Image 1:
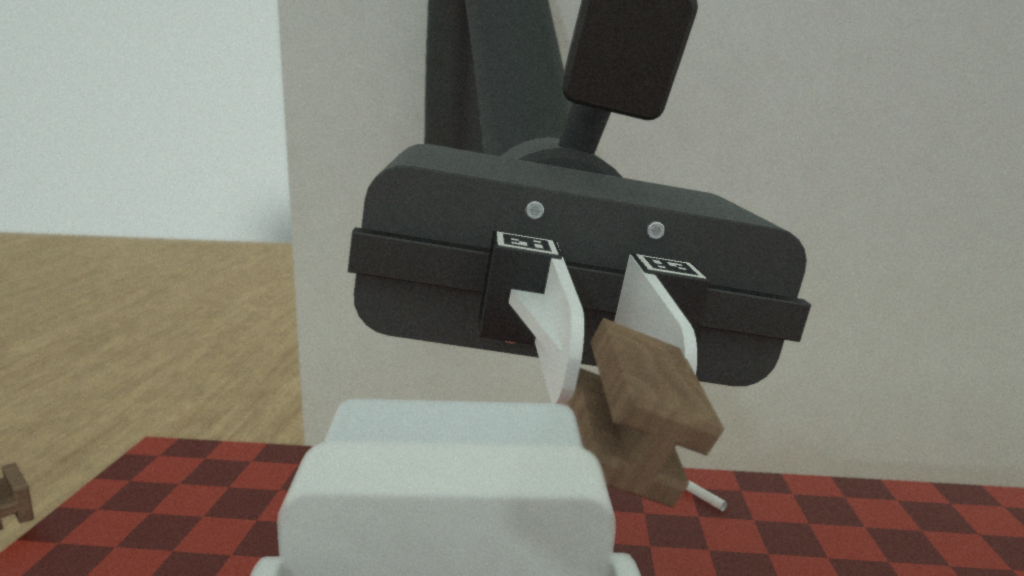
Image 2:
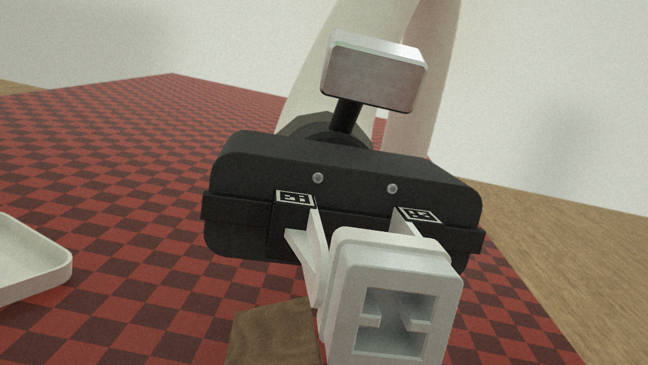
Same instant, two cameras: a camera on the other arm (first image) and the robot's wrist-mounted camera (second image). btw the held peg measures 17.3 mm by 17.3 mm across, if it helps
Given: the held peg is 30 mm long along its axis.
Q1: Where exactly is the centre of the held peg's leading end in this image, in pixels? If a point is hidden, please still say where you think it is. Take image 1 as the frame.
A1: (653, 457)
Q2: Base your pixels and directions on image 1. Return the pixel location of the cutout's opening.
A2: (454, 501)
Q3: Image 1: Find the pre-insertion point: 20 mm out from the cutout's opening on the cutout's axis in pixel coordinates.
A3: (459, 431)
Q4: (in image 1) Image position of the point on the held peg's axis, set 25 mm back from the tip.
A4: (625, 378)
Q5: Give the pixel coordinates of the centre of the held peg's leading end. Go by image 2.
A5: (279, 334)
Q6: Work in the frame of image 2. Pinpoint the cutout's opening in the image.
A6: (395, 324)
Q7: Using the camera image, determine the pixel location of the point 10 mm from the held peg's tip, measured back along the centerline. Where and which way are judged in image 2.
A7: (279, 358)
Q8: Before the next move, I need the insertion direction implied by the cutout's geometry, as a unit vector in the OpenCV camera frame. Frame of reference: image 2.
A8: [-0.09, -0.26, 0.96]
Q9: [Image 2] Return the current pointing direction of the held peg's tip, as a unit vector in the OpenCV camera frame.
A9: [-0.10, -0.18, 0.98]
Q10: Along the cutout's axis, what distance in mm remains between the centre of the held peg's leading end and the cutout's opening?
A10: 11.5 mm
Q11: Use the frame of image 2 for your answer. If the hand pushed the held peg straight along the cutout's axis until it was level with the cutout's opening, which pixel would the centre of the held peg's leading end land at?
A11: (280, 309)
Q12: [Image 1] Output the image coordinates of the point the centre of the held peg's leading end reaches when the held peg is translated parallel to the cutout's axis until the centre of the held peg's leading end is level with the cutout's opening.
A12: (671, 500)
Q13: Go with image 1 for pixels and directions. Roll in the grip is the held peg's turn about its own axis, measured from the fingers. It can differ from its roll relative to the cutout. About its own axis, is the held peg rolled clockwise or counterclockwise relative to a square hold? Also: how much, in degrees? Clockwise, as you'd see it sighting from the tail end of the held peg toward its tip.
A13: Counterclockwise, 14°
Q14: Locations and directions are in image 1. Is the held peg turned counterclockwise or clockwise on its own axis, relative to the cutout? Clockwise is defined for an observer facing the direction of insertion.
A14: Counterclockwise
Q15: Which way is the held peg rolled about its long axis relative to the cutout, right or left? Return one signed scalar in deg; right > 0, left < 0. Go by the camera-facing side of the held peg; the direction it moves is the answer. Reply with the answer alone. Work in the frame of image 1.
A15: 21
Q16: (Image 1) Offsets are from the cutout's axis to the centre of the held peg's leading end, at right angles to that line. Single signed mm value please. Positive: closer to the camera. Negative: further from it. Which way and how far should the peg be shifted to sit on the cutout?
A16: 6.1
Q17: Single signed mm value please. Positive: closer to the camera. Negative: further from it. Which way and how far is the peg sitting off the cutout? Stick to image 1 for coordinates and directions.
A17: -6.1
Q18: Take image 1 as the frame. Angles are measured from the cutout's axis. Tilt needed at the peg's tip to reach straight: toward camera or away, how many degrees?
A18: Toward, 5°
